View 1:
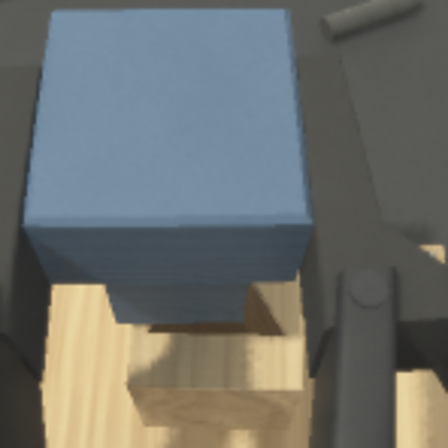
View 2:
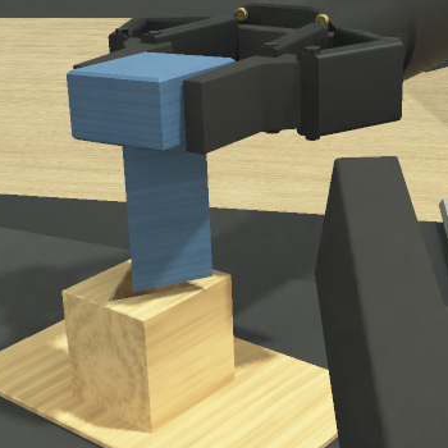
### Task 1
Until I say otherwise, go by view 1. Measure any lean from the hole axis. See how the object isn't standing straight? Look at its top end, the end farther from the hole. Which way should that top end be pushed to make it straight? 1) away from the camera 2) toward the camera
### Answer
1
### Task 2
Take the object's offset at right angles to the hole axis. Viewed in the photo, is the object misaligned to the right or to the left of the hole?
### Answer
Left
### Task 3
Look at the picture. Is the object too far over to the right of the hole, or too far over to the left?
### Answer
left
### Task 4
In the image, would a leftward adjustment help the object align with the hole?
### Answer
No
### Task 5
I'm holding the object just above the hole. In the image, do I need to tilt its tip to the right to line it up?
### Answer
Yes
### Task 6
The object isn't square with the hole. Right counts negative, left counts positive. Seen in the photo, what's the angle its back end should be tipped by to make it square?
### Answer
2°
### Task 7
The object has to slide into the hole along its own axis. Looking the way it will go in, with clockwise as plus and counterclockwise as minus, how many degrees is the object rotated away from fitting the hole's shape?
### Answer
-3°
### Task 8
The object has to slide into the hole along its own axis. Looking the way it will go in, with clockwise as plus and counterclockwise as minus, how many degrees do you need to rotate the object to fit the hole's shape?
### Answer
+3°
